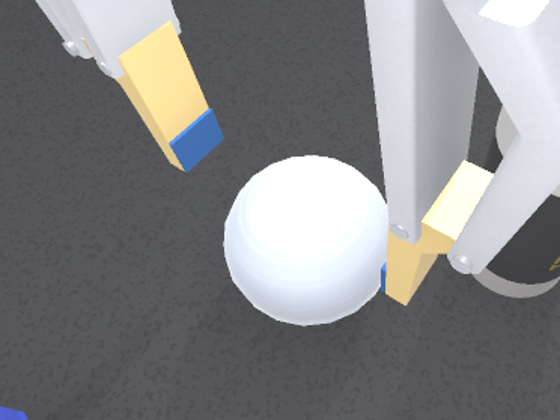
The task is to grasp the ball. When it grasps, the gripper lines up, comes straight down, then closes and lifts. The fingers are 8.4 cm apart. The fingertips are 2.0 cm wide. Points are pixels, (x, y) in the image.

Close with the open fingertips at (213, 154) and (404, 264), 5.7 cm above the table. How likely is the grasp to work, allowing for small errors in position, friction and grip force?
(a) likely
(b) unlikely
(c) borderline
b
